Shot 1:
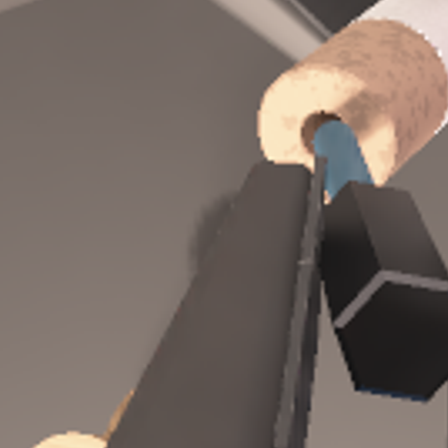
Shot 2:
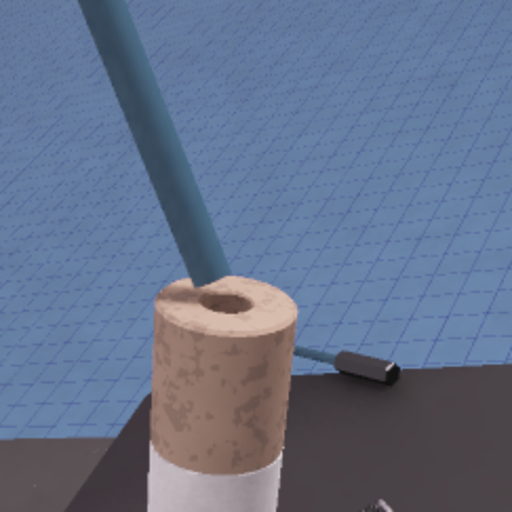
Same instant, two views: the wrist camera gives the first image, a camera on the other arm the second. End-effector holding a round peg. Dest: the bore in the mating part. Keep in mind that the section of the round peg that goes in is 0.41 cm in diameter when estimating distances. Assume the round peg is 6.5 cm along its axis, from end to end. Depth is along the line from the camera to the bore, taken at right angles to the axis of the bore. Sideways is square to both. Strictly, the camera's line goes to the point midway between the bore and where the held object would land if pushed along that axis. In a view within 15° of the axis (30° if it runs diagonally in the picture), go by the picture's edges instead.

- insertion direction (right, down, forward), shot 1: [0.31, -0.40, 0.86]
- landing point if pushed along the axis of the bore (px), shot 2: [211, 296]
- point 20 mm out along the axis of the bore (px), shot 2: [241, 93]
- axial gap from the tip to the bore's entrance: 2 mm
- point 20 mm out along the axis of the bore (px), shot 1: [234, 215]
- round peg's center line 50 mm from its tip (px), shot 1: [382, 276]

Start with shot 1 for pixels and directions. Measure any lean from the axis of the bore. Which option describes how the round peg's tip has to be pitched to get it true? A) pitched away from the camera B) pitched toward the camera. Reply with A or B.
B
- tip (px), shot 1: [334, 141]
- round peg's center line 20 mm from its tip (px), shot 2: [131, 77]
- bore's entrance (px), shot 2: [226, 301]
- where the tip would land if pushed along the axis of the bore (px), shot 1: [341, 135]
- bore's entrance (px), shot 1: [324, 137]

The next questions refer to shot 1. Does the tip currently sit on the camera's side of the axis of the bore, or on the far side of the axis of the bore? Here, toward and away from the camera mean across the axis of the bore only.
camera's side
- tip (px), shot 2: [212, 279]

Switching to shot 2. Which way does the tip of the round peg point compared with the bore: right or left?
Right

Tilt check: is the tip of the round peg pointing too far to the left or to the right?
right
